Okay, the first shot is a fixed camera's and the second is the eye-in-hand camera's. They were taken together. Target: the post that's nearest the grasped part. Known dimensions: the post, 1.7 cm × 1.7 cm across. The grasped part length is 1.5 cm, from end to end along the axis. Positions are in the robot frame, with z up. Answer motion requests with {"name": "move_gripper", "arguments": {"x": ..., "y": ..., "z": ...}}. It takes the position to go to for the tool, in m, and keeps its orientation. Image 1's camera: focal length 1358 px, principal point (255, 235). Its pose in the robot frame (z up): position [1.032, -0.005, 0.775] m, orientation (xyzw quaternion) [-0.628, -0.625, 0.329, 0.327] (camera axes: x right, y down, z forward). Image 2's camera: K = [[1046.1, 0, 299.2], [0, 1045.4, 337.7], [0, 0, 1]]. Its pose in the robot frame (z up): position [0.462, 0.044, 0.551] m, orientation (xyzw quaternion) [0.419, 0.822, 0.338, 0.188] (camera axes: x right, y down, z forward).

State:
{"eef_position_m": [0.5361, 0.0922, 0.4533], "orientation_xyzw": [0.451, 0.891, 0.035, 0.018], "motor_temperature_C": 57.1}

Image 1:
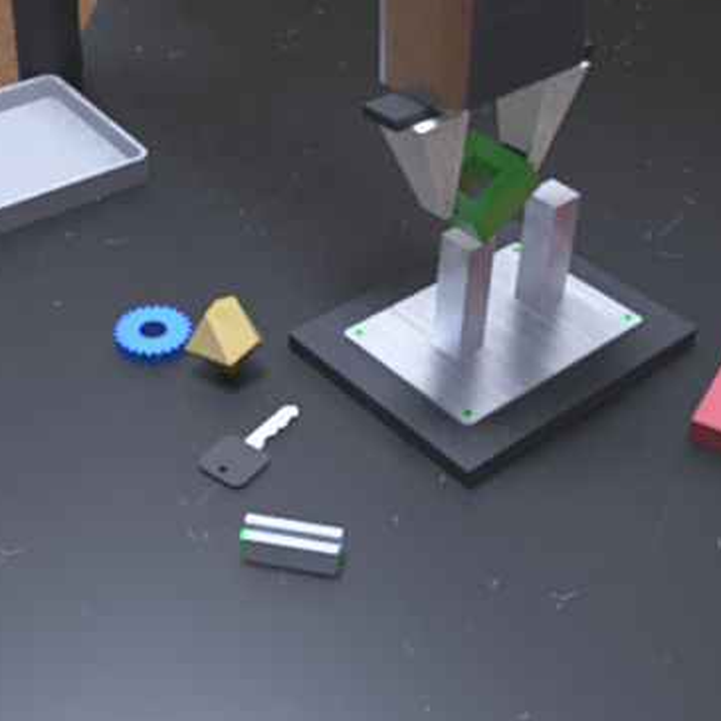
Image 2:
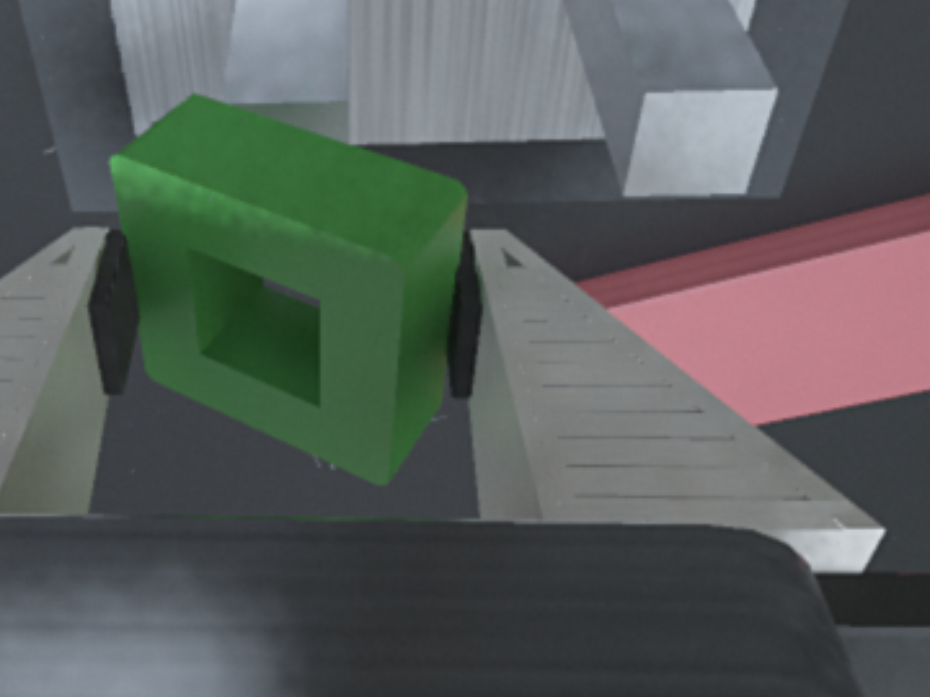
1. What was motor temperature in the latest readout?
57.1 C
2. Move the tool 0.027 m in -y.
{"name": "move_gripper", "arguments": {"x": 0.5361, "y": 0.0652, "z": 0.4533}}
